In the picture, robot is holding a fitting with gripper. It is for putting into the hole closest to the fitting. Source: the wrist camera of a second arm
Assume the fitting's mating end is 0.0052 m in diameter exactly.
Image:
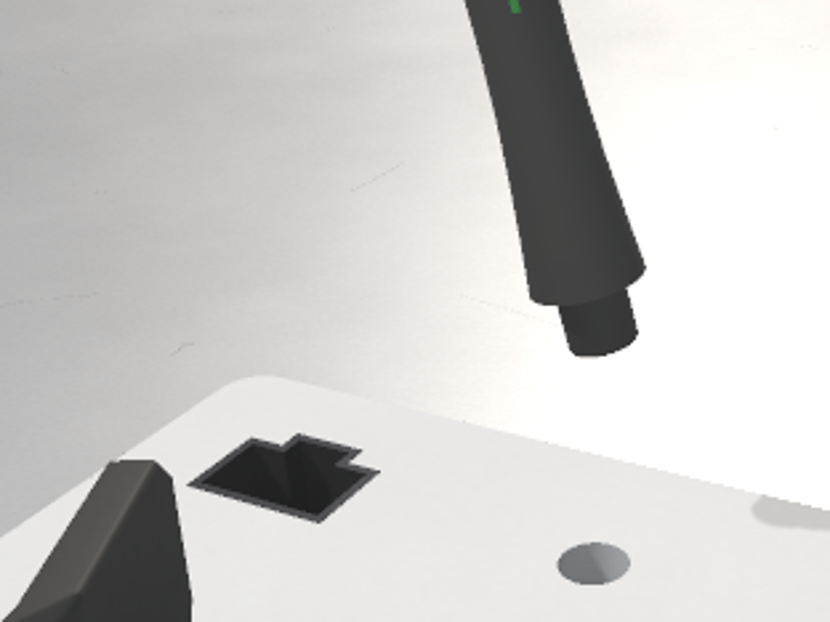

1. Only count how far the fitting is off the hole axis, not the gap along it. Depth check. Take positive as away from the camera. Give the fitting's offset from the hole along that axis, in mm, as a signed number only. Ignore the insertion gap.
+3.4
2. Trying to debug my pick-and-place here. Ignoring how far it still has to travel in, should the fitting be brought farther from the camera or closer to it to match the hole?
Closer
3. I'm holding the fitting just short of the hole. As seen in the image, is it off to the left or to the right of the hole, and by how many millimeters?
To the right, 1.3 mm
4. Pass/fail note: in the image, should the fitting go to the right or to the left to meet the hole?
To the left
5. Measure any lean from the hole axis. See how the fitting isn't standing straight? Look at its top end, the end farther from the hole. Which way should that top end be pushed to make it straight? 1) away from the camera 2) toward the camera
2
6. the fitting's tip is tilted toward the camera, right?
yes
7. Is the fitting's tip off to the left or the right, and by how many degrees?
The right, 12°
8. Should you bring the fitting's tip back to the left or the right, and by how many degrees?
The left, 12°
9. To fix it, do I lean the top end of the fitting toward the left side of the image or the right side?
Right side
